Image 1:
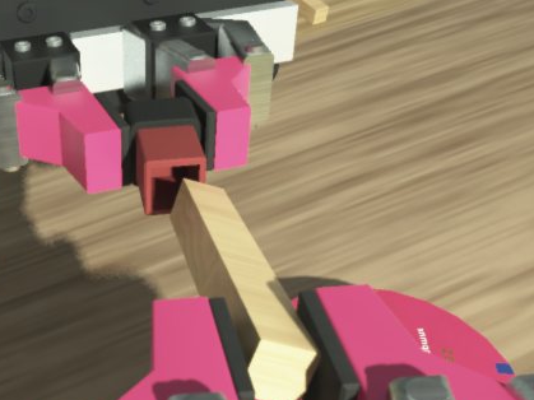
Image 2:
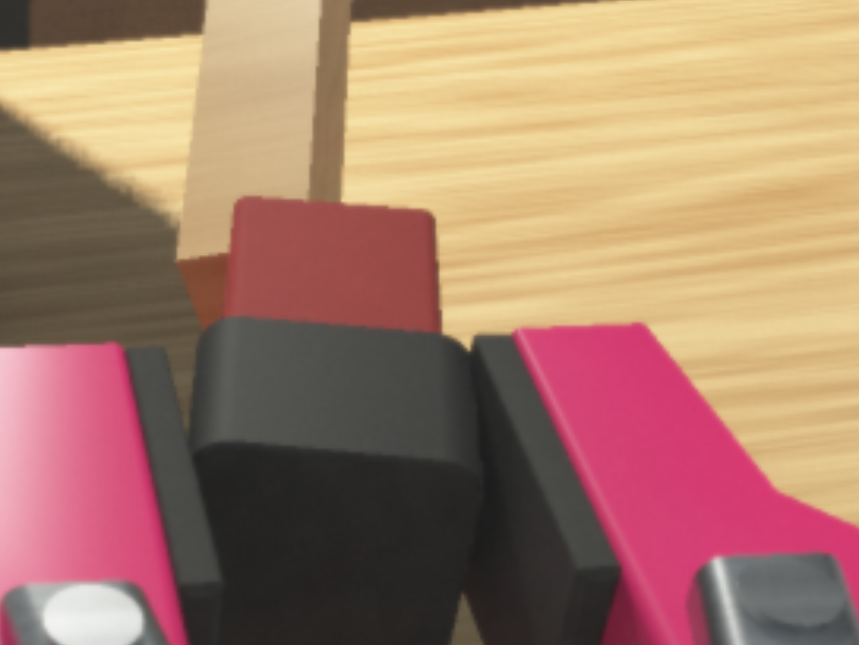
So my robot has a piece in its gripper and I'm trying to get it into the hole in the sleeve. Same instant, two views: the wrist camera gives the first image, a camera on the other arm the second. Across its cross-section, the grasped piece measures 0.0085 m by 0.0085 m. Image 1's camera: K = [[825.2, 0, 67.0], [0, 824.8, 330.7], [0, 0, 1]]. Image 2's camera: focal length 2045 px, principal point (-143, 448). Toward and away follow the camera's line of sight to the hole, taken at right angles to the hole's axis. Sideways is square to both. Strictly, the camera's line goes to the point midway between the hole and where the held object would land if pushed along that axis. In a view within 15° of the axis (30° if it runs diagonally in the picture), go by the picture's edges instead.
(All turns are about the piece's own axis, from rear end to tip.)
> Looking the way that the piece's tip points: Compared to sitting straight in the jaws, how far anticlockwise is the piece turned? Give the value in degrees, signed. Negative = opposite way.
-19.3

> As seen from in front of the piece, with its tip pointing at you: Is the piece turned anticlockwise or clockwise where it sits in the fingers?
Anticlockwise

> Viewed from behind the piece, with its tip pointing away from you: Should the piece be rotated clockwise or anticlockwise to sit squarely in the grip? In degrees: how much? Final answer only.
Anticlockwise, 19.3 degrees

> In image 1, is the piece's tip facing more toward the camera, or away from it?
Away

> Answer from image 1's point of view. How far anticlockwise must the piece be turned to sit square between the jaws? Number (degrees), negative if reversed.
19.3
